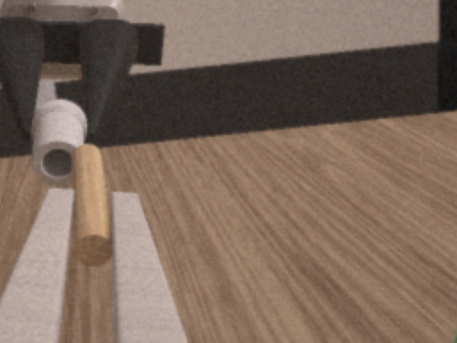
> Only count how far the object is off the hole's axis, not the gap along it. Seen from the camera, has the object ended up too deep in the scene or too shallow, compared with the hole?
Too shallow
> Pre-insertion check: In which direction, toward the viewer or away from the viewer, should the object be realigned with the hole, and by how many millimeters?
Away from the viewer, 3 mm
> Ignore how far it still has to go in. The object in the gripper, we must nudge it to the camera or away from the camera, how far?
Away from the camera, 3 mm.
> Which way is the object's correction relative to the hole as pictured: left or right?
Left
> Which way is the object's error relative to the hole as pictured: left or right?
Right
